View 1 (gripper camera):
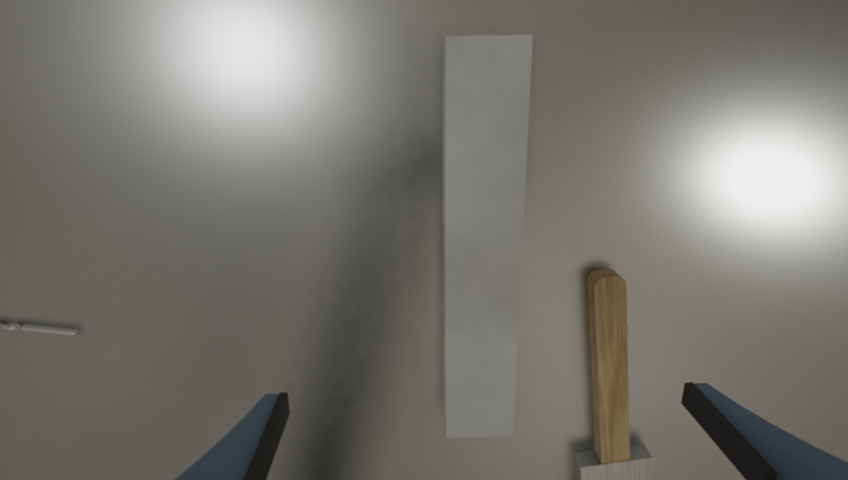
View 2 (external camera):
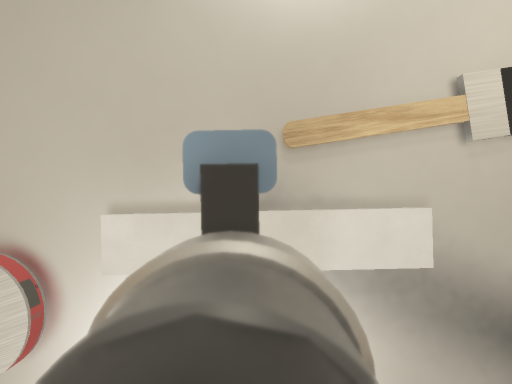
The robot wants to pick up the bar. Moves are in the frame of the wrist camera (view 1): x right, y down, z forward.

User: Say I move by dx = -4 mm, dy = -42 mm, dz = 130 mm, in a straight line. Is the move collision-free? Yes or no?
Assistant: Yes
